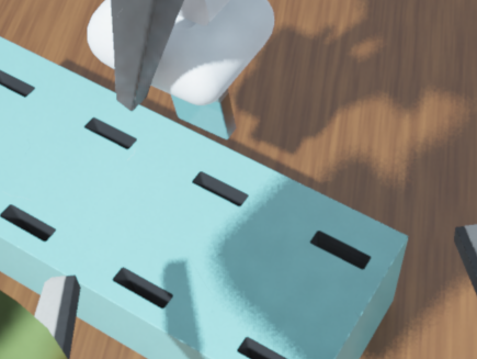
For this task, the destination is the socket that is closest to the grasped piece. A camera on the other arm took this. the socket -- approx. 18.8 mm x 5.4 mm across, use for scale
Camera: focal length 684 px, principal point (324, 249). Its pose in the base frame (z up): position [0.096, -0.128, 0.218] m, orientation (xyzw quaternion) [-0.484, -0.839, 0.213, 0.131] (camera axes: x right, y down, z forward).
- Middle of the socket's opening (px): (220, 188)
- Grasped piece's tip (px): (207, 123)
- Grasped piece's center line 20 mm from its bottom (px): (194, 73)
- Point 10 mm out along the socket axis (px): (216, 170)
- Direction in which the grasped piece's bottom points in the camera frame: [0.03, 0.50, 0.86]
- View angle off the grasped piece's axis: 42°
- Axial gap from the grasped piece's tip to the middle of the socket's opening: 0.023 m
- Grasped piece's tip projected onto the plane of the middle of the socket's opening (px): (216, 169)

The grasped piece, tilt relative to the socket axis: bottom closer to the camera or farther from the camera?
Closer

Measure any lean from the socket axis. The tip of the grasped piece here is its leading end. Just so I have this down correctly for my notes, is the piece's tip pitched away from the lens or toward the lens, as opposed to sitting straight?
Toward

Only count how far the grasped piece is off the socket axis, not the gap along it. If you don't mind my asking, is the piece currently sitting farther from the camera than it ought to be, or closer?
farther

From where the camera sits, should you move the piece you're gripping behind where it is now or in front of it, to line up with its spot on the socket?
In front

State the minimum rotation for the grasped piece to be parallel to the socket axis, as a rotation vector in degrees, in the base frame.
[-3, 0, 0]

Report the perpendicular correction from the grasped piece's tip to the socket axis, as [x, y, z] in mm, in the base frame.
[5.7, 5.1, 0.0]

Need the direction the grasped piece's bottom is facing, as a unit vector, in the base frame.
[0.00, 0.05, -1.00]

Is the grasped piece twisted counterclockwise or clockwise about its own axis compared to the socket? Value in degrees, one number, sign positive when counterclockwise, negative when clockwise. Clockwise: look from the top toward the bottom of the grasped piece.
0

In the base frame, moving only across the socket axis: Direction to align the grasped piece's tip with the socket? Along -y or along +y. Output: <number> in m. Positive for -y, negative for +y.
-0.005

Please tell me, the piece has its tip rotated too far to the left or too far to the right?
Too far to the right.

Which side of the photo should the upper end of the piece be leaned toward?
The right.
